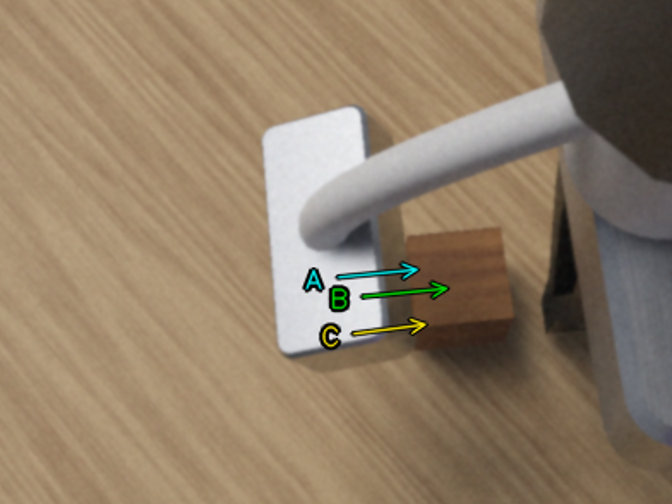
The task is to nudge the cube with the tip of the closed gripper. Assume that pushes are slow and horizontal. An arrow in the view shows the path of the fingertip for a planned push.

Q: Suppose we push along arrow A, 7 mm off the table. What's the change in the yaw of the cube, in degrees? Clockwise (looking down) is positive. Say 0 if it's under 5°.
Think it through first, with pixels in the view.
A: The push goes from (338, 277) to (416, 269).
In the view, it goes mostly right.
The center of mass is at (456, 290). Projected to the push's height, it's at (454, 297).
The push's line passes above the center of mass.
Pushing right, above the center of mass, turns it clockwise.
Answer: 6
